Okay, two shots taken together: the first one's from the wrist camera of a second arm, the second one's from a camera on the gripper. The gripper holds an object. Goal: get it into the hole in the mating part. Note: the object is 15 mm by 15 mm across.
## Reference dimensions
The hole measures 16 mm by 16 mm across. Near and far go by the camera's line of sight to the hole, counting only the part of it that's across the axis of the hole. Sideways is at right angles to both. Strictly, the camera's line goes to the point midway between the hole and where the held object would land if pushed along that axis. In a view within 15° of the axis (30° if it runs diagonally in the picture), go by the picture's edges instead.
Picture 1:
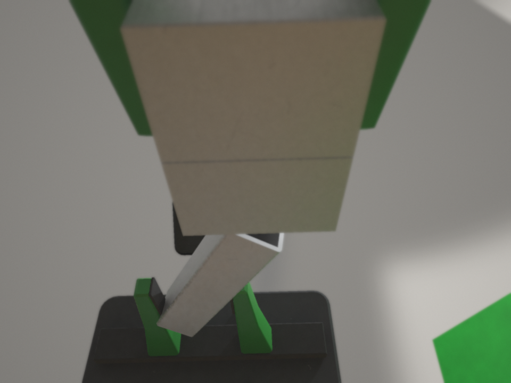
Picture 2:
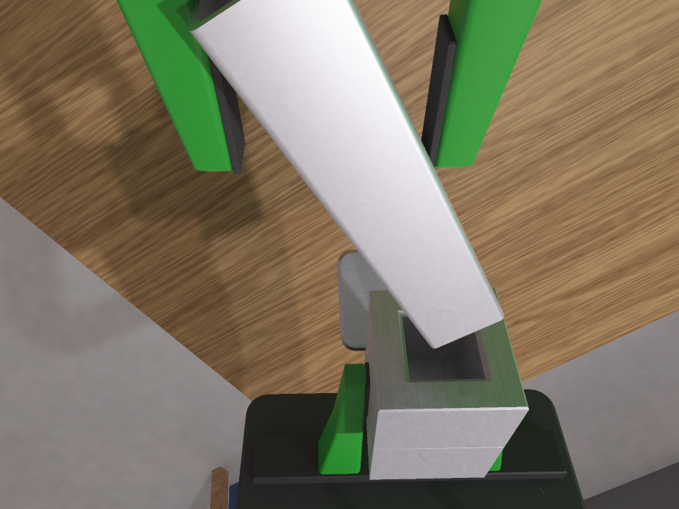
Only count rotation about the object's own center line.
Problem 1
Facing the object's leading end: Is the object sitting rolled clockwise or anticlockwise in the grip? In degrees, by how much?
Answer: Clockwise, 11 degrees
